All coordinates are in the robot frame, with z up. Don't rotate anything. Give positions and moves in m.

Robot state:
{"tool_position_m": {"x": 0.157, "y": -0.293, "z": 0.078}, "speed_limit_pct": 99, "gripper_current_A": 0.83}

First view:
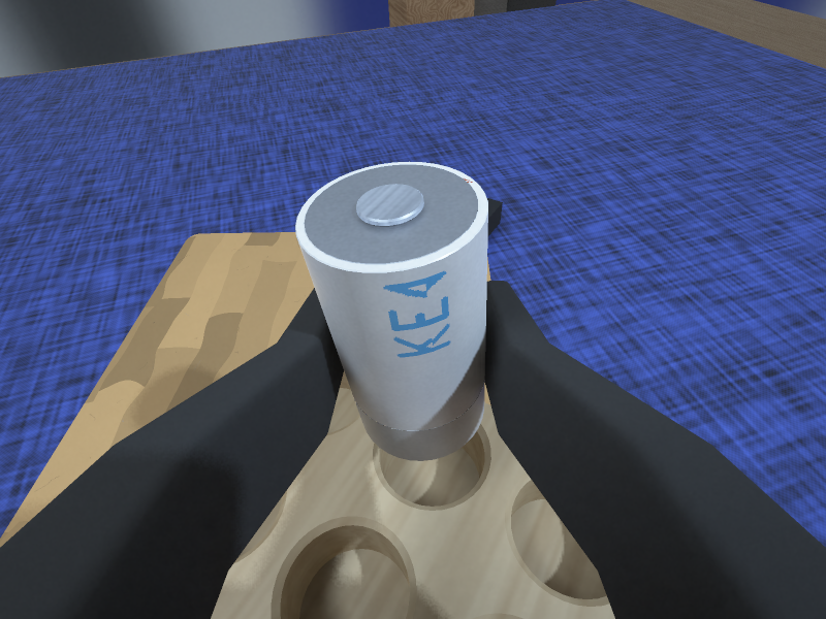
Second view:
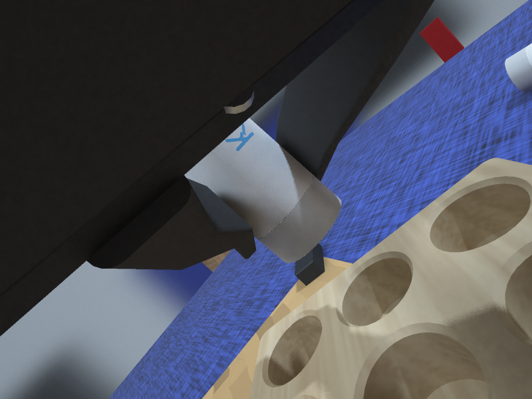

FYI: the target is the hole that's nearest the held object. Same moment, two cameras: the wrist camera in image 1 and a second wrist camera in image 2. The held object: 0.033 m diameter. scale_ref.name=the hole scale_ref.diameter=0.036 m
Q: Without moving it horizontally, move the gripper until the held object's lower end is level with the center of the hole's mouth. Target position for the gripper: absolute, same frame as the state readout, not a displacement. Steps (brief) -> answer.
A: Now at {"x": 0.157, "y": -0.293, "z": 0.078}
Move by {"x": 0.000, "y": 0.000, "z": -0.038}
x: 0.157 + 0.000 = 0.157
y: -0.293 + 0.000 = -0.293
z: 0.078 - 0.038 = 0.040
Final answer: {"x": 0.157, "y": -0.293, "z": 0.040}
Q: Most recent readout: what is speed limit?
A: 99%
